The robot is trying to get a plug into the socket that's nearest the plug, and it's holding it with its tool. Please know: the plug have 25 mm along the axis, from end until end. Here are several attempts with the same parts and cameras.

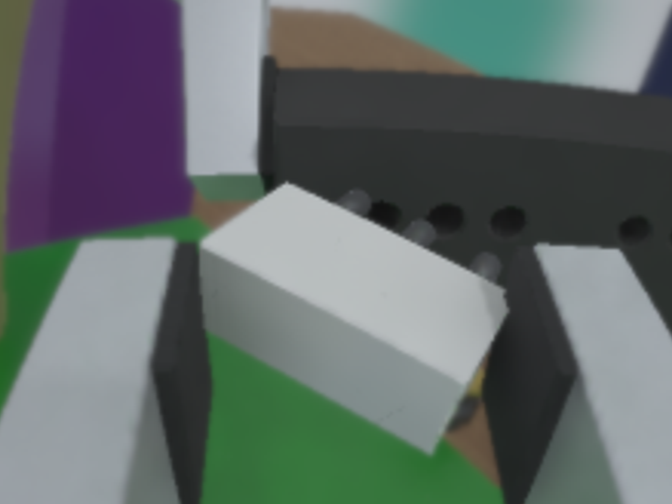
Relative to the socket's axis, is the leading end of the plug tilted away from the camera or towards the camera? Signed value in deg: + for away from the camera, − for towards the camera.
17
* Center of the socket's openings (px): [445, 221]
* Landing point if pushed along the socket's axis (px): [414, 197]

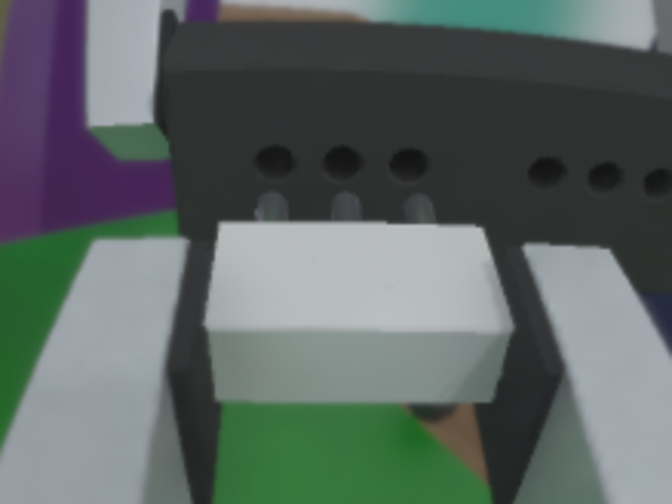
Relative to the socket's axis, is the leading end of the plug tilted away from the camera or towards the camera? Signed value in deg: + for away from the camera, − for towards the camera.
0
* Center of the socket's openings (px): [342, 165]
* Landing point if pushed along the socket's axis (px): [342, 165]

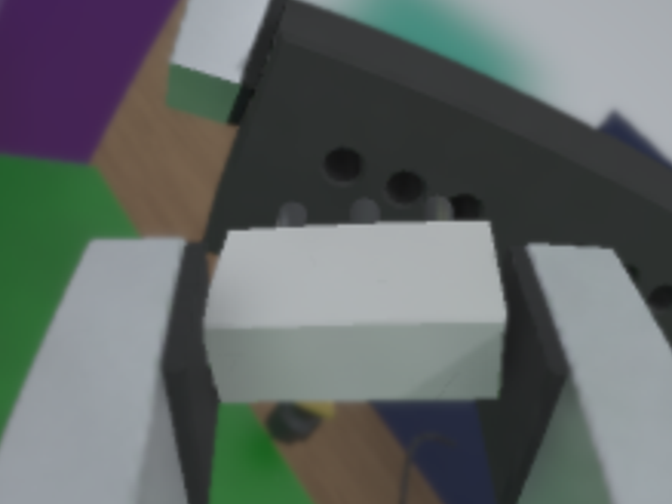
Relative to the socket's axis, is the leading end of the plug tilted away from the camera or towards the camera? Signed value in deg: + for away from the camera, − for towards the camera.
2
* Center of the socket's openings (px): [404, 189]
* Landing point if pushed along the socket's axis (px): [362, 176]

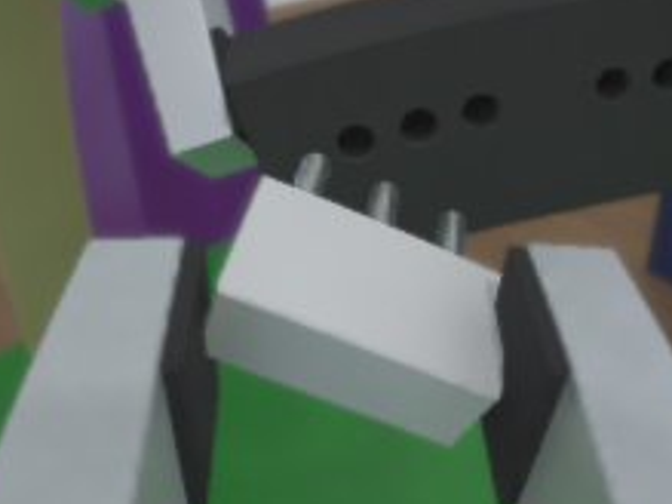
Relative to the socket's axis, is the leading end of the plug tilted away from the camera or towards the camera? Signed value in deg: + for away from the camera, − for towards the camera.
-1
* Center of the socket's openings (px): [419, 127]
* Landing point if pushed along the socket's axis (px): [371, 134]

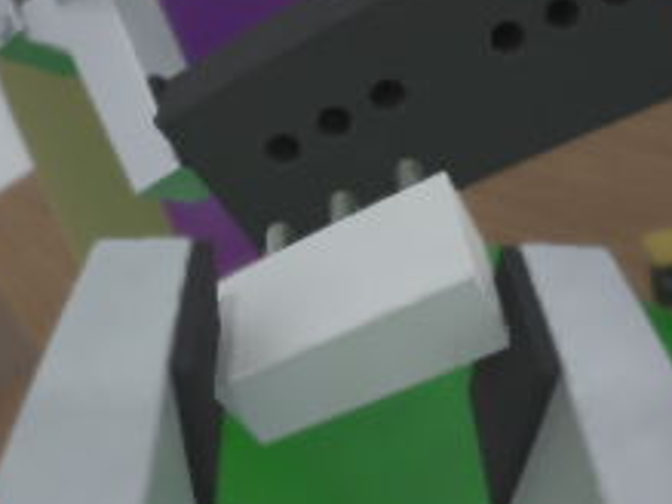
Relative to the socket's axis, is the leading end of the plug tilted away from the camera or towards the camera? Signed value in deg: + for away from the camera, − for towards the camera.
0
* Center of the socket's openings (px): [335, 124]
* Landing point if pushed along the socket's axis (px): [335, 120]

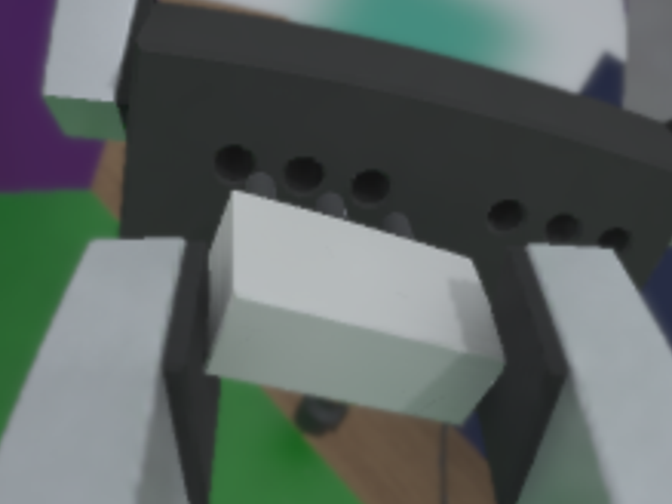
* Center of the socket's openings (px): [303, 177]
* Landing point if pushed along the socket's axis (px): [327, 181]
